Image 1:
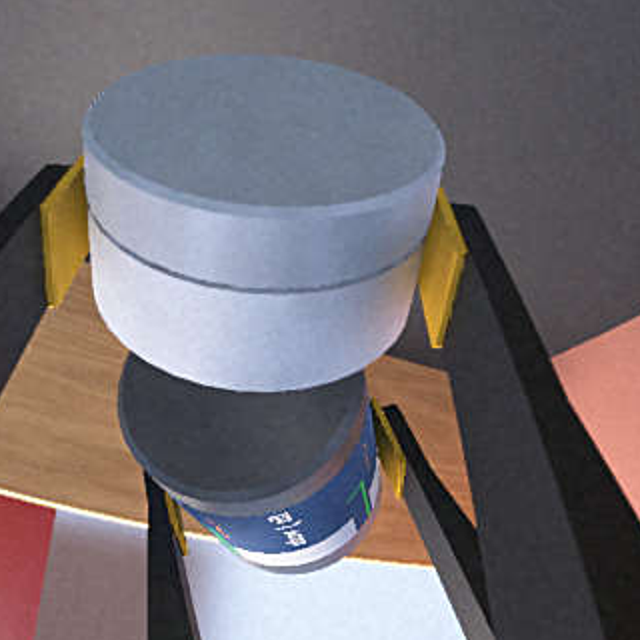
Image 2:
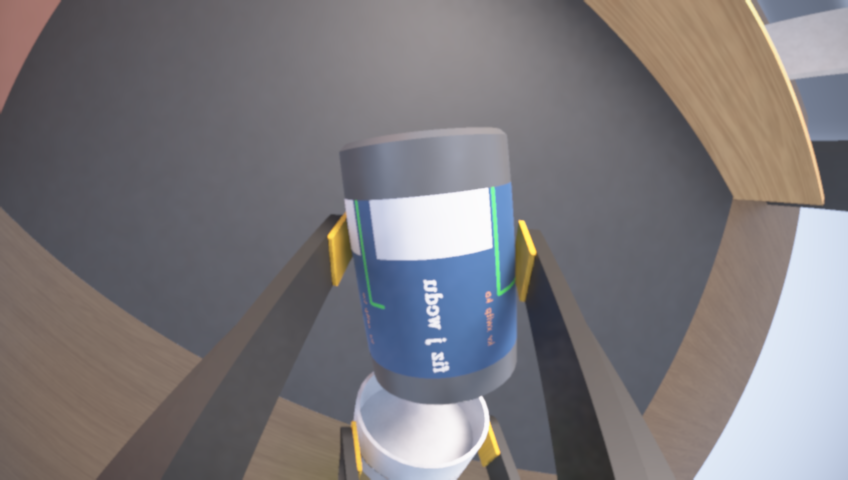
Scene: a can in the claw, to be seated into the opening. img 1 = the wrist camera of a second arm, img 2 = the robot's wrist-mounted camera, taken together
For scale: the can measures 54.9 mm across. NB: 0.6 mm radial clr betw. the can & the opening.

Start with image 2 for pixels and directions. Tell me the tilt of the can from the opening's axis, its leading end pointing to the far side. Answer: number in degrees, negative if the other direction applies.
-10
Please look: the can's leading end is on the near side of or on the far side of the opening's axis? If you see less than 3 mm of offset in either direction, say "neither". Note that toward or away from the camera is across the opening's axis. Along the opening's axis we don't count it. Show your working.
Image 2: leading end at (445, 364), opening at (424, 408)
Image 1: leading end at (234, 378), opening at (253, 275)
Let g be the gap along the axis, d the offset away from image 2's camera, and s the offset to the right in image 2
s ≈ 1.3 mm
In image 2 it looks 19.1 mm out along the axis: 0.6 g + 0.8 d - 0.01 s = 19.1
In image 1 it looks 22.2 mm out along the axis: 0.79 g - 0.53 d + 0.29 s = 22.2
Solving: g = 29.0 mm, d = 2.1 mm
Answer: neither
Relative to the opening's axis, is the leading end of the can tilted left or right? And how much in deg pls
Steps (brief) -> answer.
Leading end at (445, 364)
50 mm back along its center line: (432, 238)
If it were straight, that would be at (484, 255)
The difference has a component of 56.4 px left
At about 3.08 px/mm, that's 56.4 / 3.08 = 18.3 mm
Its back end leans asin(18.3 / 50) = 21° that way, so its leading end points right
Answer: Right, 21°
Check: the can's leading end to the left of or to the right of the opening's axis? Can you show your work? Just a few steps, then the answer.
Leading end at (445, 364), opening at (424, 408)
Gap along the axis ≈ 28.9 mm
Pushed straight in, it lands at (428, 405)
Its miss has a component of 3.1 px right
Scale that way ≈ 2.28 px/mm
Offset = 3.1 / 2.28 = 1.4 mm
Answer: Right
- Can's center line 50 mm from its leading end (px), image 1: (275, 456)
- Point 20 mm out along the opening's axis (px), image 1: (246, 353)
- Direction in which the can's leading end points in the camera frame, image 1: [-0.21, -0.62, -0.76]
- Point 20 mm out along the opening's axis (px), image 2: (434, 381)
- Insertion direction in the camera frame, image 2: [-0.21, 0.86, 0.46]
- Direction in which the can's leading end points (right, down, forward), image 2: [0.10, 0.97, 0.22]
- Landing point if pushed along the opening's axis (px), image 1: (241, 270)
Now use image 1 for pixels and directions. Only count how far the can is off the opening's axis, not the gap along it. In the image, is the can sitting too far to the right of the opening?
No
